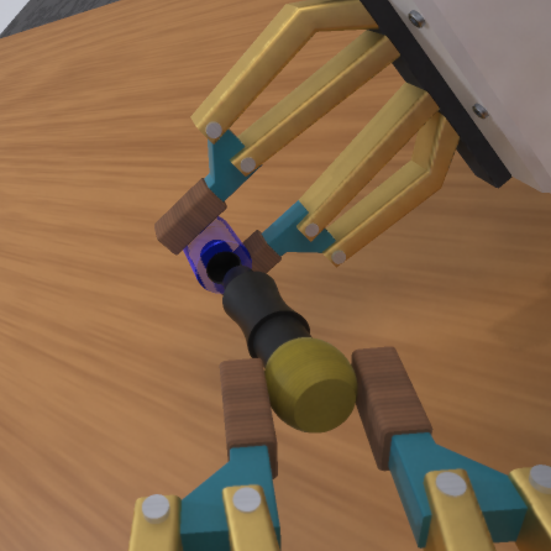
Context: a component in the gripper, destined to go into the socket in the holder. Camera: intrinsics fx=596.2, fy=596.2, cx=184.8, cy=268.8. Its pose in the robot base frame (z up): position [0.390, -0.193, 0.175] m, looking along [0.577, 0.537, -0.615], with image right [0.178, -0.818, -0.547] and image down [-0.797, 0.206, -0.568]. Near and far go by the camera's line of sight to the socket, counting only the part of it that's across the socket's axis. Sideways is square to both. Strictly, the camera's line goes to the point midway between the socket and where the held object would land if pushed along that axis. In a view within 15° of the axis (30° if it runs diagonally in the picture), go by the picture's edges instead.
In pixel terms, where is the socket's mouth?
[224, 268]
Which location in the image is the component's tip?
[238, 280]
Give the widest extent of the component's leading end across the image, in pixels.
32 px
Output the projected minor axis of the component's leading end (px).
27 px
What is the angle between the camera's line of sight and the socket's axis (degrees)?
29°
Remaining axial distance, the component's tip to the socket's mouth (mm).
10.5 mm
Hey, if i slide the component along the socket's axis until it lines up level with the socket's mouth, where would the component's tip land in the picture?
[229, 265]
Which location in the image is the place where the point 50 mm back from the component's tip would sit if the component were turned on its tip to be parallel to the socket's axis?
[301, 381]
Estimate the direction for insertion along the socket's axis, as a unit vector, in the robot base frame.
[0.81, 0.55, -0.20]
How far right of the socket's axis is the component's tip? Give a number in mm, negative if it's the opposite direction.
+1.8
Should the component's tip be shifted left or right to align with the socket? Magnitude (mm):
Left, 1.8 mm
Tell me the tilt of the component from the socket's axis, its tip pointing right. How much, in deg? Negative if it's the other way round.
-1
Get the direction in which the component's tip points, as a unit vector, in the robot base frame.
[0.80, 0.57, -0.19]
